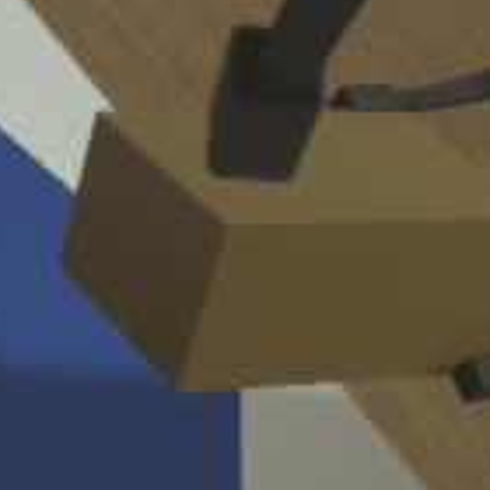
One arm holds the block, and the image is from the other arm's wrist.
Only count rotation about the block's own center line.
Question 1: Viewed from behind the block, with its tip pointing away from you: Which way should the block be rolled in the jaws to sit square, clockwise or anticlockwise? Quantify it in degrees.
29.7° anticlockwise

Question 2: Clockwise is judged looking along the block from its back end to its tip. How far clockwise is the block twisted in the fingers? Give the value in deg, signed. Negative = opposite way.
29.7

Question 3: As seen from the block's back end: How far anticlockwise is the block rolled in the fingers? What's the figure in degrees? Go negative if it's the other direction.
-29.7

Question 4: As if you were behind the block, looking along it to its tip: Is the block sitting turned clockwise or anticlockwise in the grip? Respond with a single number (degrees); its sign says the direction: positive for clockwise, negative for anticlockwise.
29.7
